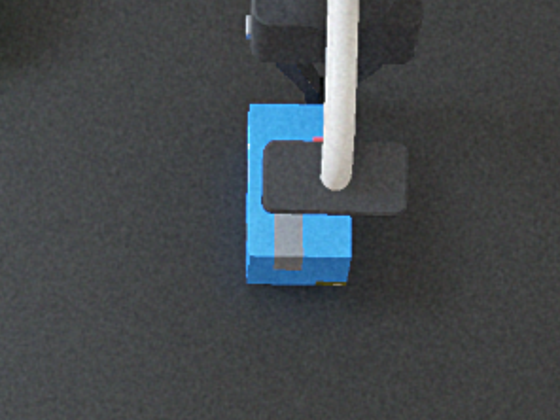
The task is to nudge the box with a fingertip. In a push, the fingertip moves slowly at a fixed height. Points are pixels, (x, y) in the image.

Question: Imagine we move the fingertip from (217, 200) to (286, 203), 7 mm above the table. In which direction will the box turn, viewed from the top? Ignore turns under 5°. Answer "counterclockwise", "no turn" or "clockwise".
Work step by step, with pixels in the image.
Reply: In the image, it goes mostly right.
The center of mass is at (297, 194). Projected to the push's height, it's at (296, 203).
The push's line passes through the center of mass.
Pushing right, through the center of mass, slides it with almost no turn.
Answer: no turn
